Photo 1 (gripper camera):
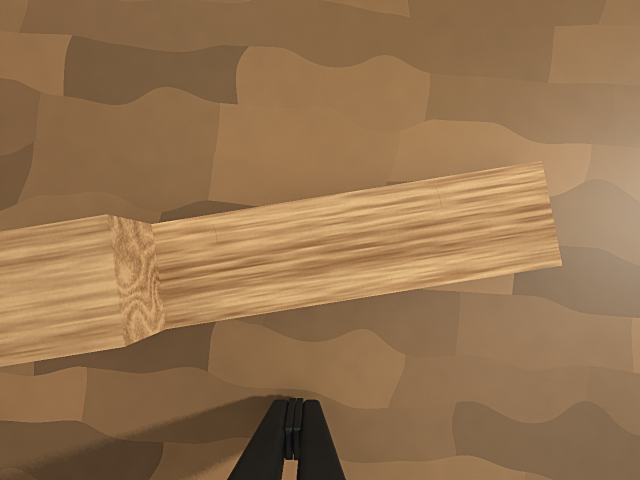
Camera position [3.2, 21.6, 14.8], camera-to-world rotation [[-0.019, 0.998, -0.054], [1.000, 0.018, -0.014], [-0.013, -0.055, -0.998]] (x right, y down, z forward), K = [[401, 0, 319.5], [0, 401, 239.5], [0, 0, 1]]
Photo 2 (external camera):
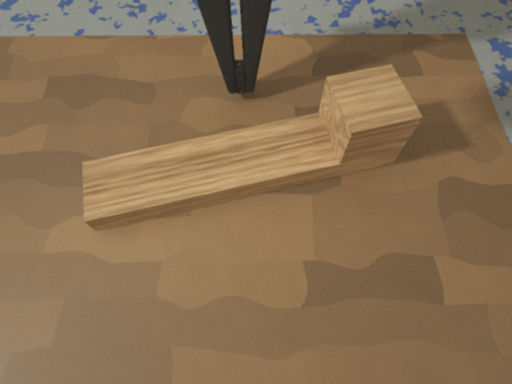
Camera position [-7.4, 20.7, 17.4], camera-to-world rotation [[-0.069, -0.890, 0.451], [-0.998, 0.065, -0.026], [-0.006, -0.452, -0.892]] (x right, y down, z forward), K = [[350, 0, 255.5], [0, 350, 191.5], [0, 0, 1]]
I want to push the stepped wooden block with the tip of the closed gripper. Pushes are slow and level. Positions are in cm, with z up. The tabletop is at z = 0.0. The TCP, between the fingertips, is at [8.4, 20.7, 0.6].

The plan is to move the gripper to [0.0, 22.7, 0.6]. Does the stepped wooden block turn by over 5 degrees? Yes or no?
Yes

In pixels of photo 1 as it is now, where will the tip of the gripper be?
[356, 173]

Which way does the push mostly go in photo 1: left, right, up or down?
up
